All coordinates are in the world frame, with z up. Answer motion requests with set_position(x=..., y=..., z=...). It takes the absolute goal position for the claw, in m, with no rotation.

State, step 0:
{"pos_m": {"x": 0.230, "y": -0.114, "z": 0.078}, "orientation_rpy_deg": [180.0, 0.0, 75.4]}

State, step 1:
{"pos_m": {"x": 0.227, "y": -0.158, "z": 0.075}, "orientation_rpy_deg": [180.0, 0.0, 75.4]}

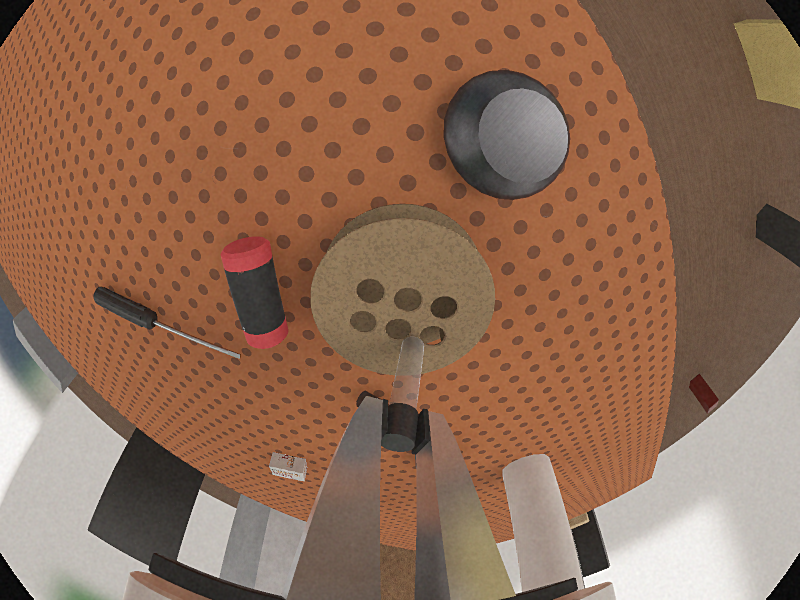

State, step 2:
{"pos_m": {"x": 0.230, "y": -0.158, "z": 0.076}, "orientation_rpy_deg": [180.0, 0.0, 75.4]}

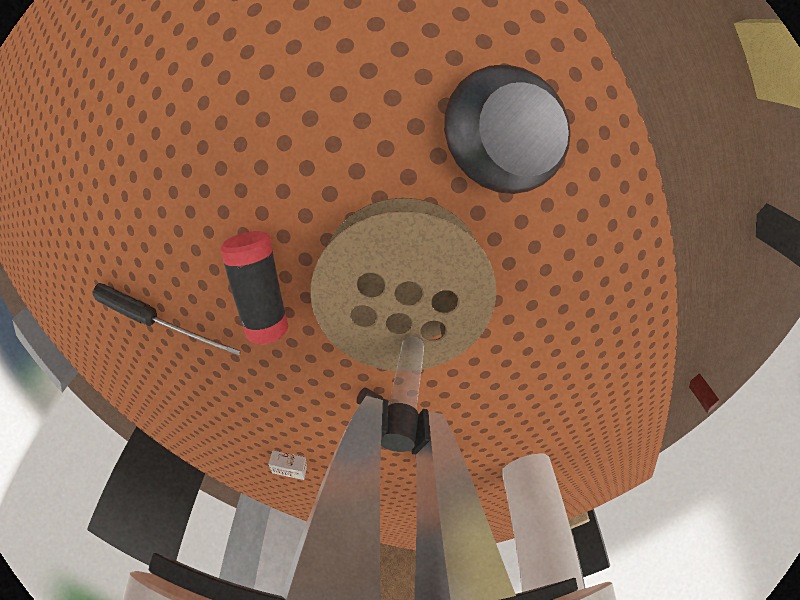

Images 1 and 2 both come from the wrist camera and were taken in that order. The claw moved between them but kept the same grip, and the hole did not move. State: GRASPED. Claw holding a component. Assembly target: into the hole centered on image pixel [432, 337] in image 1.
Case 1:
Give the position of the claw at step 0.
{"x": 0.230, "y": -0.114, "z": 0.078}
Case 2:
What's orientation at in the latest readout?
[180.0, 0.0, 75.4]
